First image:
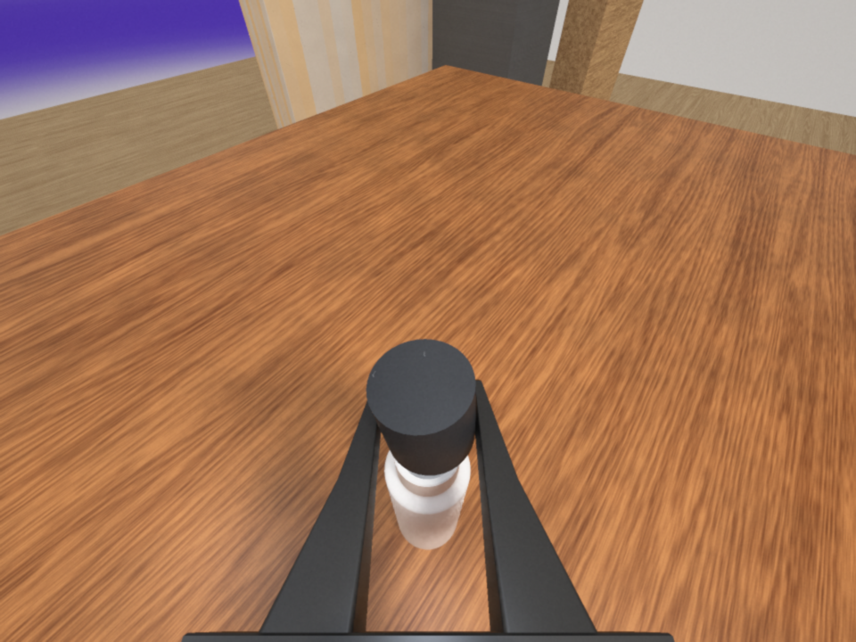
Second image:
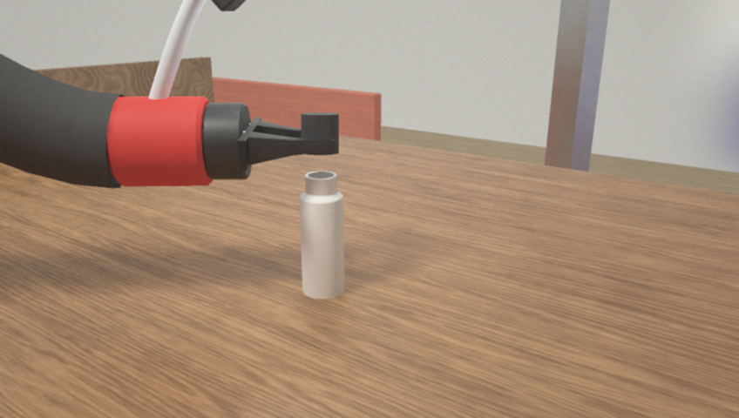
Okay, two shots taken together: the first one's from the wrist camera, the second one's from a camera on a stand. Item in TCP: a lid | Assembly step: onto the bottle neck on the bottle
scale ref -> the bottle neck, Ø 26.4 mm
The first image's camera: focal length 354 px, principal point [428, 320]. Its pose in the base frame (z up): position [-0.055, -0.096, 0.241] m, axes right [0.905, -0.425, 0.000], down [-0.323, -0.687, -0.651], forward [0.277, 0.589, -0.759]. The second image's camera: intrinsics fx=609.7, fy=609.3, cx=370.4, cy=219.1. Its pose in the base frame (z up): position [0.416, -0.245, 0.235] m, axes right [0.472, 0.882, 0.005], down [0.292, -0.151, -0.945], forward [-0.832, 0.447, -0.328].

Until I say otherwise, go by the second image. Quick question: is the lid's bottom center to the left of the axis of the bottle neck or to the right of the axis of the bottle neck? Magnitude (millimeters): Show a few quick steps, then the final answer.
Bottom at [320, 152], bottle neck at [321, 174]
Gap along the axis ≈ 18.8 mm
Pushed straight on, it lands at [320, 175]
Its miss has a component of 0.1 px to the left
Scale that way ≈ 1.22 px/mm
Offset = 0.1 / 1.22 = 0.1 mm
So: 0.1 mm left
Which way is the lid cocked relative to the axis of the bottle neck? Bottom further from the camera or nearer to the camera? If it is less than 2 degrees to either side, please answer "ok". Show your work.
If it were straight, the lid would be seen about 77° from end-on
It's seen about 83° from end-on
Its upper end leans 83 - 77 = 6° further from the camera, so its bottom points nearer to the camera
So: nearer
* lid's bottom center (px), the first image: [430, 429]
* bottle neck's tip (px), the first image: [427, 450]
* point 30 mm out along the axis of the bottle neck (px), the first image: [427, 415]
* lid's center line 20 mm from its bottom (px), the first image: [424, 402]
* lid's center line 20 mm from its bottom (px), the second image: [320, 128]
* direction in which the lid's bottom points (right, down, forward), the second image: [-0.01, 0.97, 0.24]
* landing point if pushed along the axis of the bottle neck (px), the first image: [430, 450]
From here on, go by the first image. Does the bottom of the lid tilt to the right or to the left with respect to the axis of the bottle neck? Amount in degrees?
6 degrees right
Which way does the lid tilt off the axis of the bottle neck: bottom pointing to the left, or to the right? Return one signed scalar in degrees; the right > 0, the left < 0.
+6
